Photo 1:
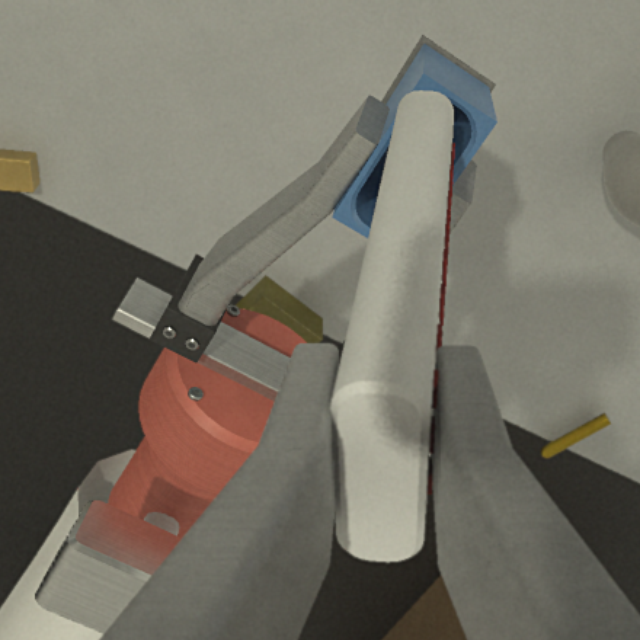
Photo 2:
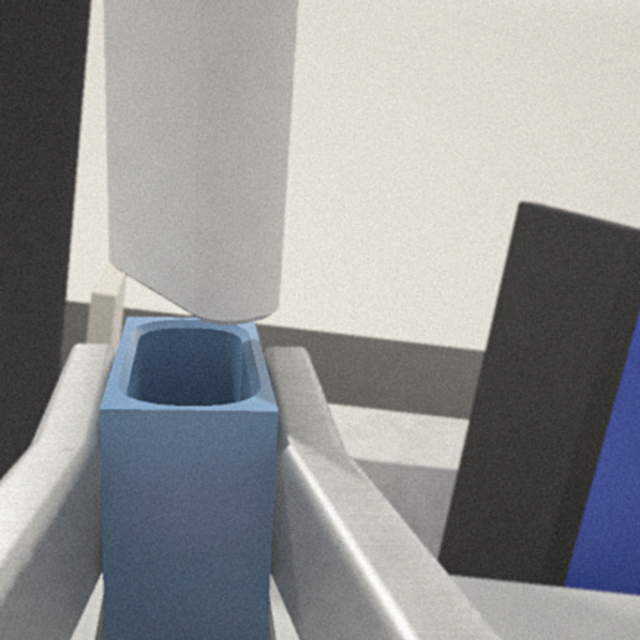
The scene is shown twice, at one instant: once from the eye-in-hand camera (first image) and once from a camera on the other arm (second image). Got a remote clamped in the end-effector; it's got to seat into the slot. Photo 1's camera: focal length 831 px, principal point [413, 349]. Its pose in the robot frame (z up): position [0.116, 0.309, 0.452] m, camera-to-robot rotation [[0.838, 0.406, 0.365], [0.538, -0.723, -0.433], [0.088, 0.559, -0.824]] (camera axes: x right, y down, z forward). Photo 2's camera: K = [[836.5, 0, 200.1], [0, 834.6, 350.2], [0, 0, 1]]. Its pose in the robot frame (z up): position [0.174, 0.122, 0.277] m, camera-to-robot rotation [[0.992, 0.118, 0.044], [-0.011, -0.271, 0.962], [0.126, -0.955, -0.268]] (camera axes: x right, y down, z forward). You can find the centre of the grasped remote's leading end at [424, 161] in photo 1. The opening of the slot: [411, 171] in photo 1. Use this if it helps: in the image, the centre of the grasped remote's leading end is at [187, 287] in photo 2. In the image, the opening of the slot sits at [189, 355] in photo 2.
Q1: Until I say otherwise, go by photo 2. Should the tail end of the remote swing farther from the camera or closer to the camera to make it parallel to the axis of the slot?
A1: farther
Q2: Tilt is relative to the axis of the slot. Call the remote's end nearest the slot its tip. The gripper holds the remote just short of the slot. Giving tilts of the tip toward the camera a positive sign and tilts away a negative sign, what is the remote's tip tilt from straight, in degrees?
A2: -6°
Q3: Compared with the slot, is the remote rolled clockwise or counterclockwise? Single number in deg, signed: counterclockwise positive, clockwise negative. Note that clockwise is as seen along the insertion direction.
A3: 31
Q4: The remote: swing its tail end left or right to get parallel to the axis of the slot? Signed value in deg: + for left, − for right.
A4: 0
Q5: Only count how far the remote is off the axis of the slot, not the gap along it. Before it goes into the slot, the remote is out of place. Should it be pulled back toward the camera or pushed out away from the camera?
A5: Pulled back
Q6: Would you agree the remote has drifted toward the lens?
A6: No
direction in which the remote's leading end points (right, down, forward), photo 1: [0.07, -0.60, 0.79]
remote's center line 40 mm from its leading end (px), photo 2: [192, 17]
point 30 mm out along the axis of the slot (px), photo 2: [192, 157]
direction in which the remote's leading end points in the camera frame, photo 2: [-0.02, 0.92, 0.39]
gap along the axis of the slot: 9.4 mm
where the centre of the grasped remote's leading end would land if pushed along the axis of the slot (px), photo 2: [186, 343]
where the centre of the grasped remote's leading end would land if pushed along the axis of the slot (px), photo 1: [424, 149]
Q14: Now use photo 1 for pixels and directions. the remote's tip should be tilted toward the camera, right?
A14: no
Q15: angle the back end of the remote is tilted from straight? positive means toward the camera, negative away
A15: -5°
